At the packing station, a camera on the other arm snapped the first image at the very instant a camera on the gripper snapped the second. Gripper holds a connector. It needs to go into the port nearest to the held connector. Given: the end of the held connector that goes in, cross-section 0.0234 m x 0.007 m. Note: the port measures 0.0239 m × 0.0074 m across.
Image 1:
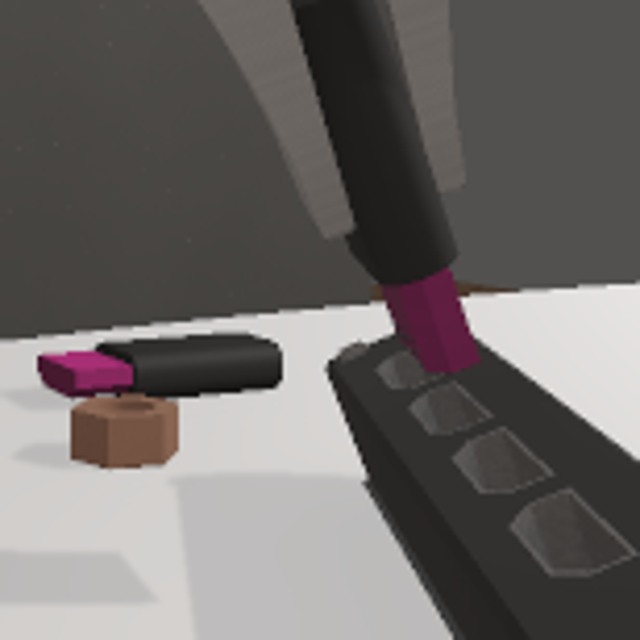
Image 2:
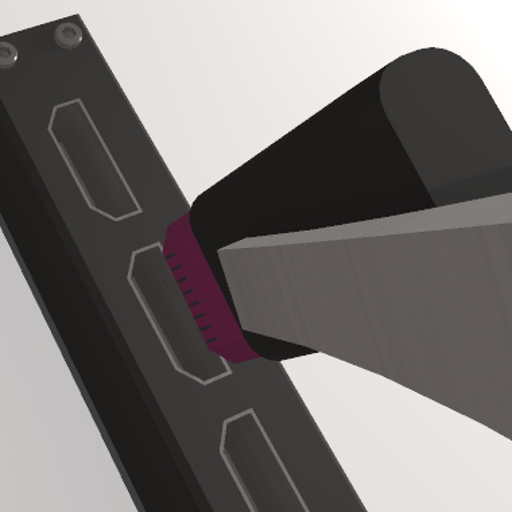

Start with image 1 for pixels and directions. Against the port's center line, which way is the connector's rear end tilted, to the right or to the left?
Right
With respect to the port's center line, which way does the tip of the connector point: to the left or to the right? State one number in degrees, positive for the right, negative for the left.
-1.9
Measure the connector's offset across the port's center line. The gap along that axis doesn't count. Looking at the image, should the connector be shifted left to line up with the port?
Yes
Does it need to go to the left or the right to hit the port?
left
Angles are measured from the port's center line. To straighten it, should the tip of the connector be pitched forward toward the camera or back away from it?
The tip should be pitched forward toward the camera.
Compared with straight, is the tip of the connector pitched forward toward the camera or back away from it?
The tip is pitched back away from the camera.
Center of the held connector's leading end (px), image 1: (434, 345)
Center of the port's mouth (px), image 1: (446, 409)
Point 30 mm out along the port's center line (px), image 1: (372, 215)
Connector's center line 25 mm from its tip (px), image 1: (379, 185)
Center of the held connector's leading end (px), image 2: (203, 292)
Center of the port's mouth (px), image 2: (172, 314)
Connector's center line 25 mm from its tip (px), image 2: (295, 251)
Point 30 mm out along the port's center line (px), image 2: (251, 240)
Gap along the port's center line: 0.94 cm
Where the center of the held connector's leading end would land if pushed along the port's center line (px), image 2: (181, 312)
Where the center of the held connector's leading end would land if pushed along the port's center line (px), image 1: (456, 405)
